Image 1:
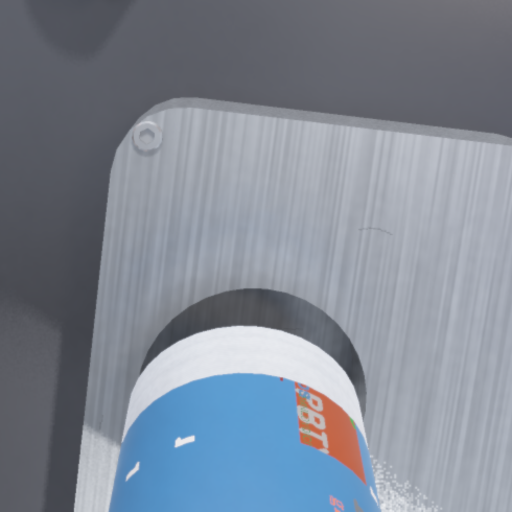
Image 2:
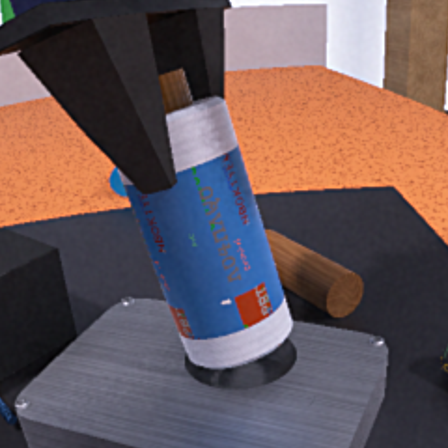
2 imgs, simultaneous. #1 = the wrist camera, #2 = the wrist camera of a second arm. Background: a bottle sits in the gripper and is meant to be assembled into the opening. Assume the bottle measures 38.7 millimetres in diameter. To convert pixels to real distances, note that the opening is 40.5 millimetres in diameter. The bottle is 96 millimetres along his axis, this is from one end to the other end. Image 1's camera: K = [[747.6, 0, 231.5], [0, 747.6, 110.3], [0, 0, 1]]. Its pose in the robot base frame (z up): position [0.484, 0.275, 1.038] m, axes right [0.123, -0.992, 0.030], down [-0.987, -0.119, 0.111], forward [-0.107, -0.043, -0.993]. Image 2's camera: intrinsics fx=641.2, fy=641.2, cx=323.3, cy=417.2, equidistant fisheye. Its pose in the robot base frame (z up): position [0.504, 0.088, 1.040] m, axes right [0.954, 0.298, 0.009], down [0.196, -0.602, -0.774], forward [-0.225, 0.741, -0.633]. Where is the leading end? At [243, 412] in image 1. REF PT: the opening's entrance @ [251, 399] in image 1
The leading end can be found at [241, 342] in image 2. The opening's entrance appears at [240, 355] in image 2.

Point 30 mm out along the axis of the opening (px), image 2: [234, 281]
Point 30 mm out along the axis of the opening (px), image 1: [264, 509]
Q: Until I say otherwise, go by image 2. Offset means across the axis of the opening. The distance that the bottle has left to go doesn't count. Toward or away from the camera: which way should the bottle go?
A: Toward the camera
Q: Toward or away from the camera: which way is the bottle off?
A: Away from the camera
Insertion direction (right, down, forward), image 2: [-0.01, 0.77, 0.63]
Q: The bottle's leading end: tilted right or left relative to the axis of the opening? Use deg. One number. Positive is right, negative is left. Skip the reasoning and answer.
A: +13.6
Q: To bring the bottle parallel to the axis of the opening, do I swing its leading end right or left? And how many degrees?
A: 13.6° left
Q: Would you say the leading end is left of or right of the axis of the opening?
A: Right
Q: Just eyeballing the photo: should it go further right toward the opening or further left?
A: It should go further left.
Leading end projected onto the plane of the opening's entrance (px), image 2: [242, 353]
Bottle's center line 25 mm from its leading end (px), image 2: [219, 279]
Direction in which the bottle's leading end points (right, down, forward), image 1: [0.01, -0.37, 0.93]
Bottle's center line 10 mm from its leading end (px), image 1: [243, 460]
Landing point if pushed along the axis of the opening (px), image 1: [242, 399]
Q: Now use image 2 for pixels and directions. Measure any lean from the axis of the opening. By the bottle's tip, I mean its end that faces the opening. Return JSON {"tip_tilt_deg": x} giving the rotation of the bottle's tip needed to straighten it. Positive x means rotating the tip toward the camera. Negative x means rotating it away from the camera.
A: {"tip_tilt_deg": -7.2}
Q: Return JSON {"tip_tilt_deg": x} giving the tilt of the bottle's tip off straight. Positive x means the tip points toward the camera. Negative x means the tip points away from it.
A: {"tip_tilt_deg": 7.2}
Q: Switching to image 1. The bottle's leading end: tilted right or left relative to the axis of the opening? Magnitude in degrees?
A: 3.7° right
